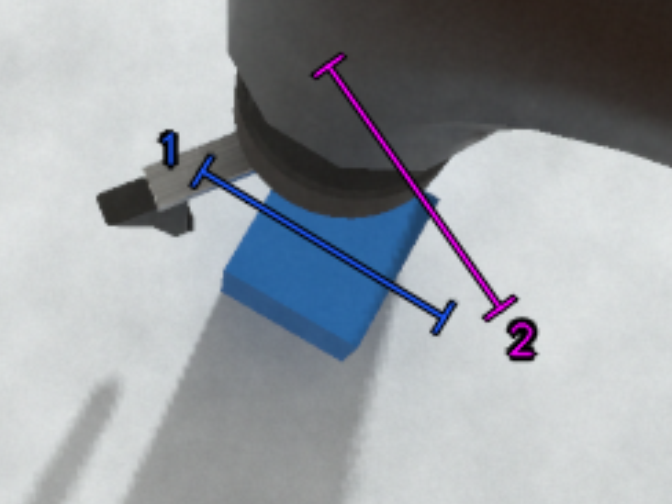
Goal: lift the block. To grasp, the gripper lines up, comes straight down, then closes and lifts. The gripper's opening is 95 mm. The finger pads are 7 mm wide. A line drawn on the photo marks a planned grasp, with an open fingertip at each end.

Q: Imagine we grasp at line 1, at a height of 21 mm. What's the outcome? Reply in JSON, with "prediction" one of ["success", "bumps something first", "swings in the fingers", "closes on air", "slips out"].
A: {"prediction": "success"}
